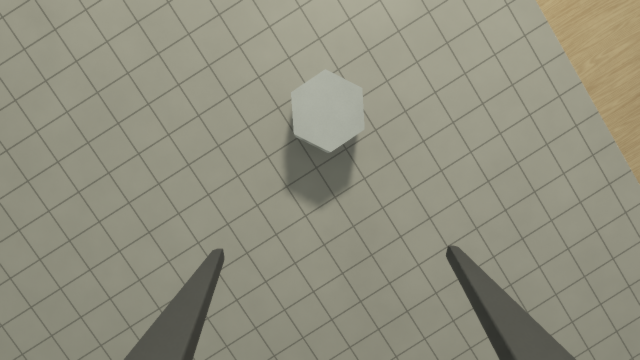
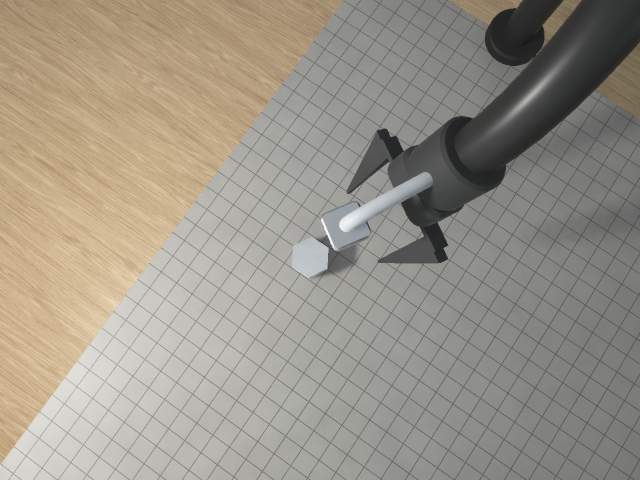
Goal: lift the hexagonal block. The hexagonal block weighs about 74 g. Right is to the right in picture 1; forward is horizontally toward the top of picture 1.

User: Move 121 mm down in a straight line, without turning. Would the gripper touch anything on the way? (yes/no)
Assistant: no
